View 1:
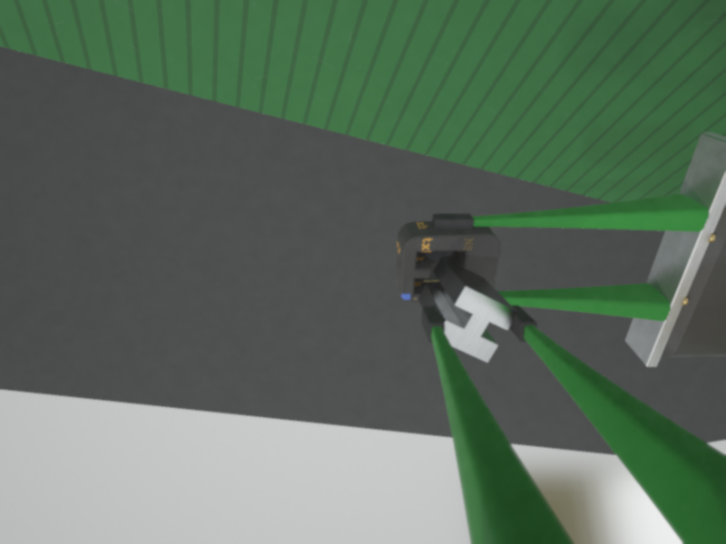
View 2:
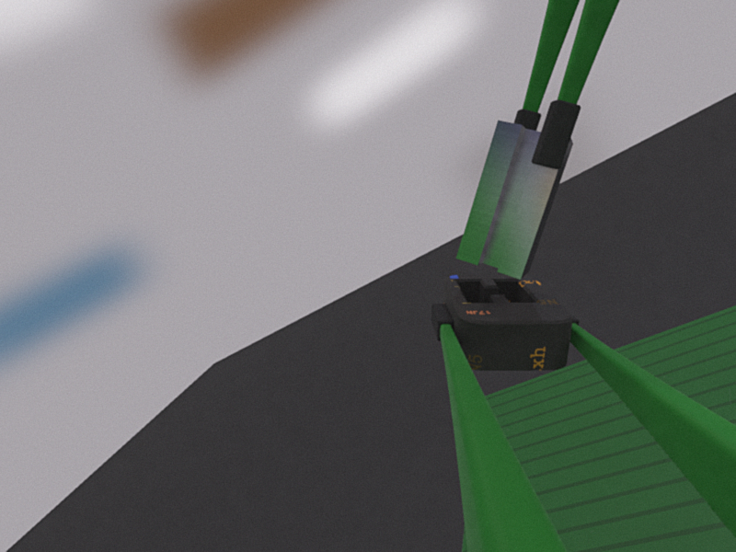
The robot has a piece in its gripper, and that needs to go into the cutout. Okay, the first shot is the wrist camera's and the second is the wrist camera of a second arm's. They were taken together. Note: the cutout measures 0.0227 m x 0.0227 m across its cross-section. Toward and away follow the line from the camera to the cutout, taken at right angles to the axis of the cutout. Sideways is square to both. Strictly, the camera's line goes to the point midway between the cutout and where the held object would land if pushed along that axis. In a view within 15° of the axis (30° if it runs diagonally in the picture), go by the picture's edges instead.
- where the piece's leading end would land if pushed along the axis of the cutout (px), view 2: (491, 292)
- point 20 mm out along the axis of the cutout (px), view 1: (450, 297)
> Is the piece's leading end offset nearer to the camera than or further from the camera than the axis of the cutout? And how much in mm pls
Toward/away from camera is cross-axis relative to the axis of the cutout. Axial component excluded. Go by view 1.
further, 2.7 mm
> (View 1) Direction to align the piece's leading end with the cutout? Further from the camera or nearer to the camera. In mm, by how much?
nearer, 2.7 mm
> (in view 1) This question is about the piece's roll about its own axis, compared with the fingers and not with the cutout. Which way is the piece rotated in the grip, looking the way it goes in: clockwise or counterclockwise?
clockwise
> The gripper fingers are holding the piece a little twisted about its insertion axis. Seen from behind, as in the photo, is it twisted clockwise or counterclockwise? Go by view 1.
Clockwise
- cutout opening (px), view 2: (494, 289)
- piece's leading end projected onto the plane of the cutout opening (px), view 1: (445, 276)
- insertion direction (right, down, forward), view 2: [0.01, 0.95, 0.32]
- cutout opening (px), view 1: (439, 273)
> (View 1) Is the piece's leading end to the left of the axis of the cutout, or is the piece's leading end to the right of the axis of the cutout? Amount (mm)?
right, 1.6 mm
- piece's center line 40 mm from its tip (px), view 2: (532, 146)
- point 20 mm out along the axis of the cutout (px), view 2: (499, 234)
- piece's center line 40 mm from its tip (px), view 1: (473, 320)
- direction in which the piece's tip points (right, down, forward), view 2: [-0.24, 0.94, 0.25]
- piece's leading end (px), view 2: (493, 265)
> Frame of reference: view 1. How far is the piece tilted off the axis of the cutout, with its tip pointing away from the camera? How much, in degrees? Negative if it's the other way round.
15
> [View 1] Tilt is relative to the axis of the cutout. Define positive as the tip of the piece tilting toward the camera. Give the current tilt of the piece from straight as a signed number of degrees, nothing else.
-15
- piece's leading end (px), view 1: (450, 288)
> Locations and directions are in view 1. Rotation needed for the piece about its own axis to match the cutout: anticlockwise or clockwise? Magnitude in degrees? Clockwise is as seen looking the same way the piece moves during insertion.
anticlockwise, 26°
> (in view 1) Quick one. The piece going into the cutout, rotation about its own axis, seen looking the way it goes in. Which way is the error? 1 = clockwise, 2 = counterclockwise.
1
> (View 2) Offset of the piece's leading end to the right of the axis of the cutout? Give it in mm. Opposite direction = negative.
-0.9
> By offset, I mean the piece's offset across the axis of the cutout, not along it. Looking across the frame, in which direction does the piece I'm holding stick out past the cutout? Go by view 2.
To the left.
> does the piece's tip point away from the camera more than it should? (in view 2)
no
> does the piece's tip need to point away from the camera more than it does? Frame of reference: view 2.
yes
